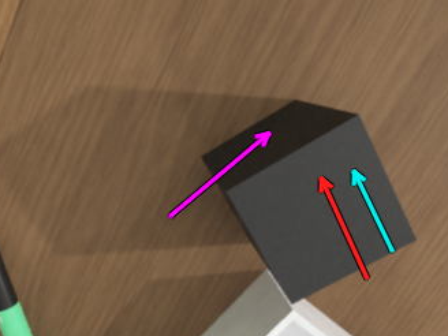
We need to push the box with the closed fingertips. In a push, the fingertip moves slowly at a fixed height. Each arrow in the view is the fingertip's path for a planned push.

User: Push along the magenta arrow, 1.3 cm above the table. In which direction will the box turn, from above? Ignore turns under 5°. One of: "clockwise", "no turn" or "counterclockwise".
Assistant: clockwise
